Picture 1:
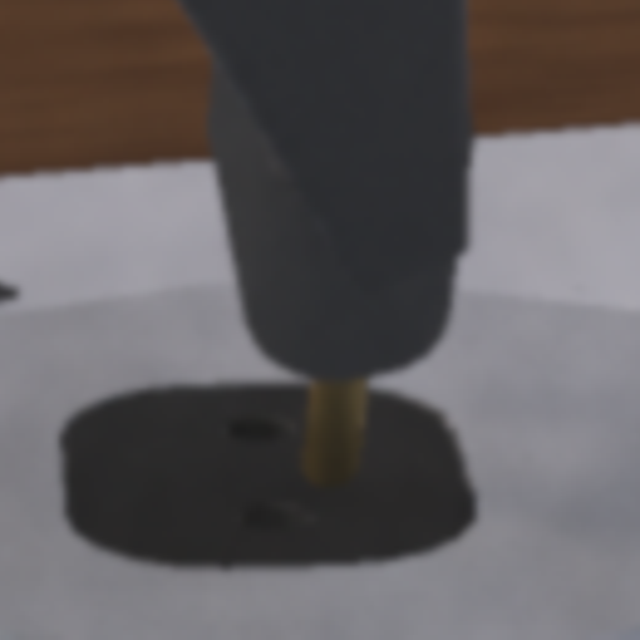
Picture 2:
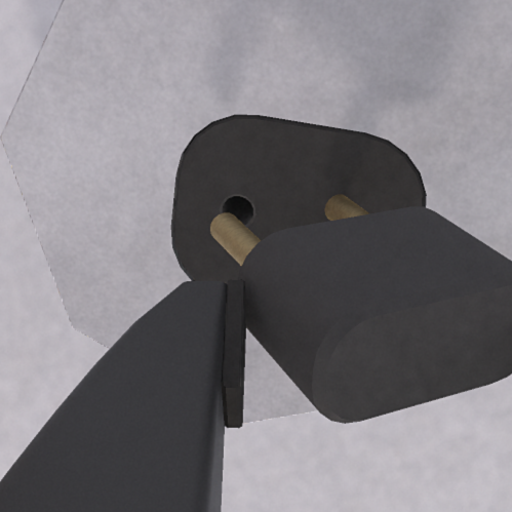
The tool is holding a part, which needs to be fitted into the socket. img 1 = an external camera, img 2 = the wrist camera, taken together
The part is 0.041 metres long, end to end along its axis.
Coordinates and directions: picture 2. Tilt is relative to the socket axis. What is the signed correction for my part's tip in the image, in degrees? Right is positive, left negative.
32°
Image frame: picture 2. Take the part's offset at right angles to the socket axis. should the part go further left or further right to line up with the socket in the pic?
further right
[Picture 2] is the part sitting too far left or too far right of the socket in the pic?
too far left
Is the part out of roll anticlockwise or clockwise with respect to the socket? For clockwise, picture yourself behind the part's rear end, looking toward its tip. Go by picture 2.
Anticlockwise
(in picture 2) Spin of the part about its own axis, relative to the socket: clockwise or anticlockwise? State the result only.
Anticlockwise
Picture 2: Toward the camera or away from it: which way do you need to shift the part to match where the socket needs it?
Away
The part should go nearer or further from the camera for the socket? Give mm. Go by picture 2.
Further, 2.9 mm.
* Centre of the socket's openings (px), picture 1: [267, 470]
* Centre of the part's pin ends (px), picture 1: [310, 372]
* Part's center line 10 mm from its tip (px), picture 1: [318, 294]
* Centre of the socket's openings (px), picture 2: [295, 221]
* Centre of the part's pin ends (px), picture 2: [280, 215]
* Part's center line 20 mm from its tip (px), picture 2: [347, 272]
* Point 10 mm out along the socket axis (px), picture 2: [290, 243]
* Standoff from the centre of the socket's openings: 0.73 cm
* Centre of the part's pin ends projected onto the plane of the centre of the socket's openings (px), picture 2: [285, 200]
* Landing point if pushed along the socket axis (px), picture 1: [305, 459]
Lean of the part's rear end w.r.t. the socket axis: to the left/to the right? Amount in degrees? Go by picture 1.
2° right
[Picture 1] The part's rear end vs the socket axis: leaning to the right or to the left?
Right
